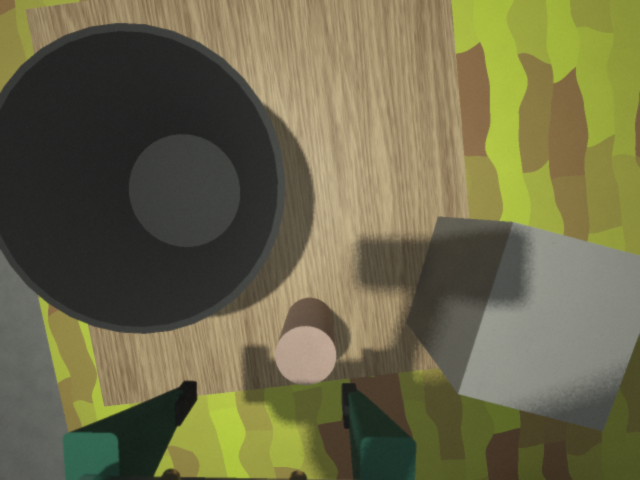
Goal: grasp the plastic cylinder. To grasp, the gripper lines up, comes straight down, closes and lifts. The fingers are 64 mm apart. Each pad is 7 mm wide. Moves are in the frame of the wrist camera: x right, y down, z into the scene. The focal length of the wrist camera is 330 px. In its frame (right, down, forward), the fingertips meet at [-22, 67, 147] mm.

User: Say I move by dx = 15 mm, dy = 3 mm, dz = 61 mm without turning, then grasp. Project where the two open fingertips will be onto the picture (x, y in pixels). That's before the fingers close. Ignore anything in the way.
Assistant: [257, 351] and [359, 353]

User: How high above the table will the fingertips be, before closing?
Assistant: 20 mm

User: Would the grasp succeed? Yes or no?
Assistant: Yes

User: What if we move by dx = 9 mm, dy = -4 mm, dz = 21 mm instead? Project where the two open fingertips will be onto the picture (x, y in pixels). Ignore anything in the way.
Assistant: [231, 363] and [357, 365]

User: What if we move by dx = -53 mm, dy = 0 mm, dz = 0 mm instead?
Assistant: [79, 390] and [222, 392]
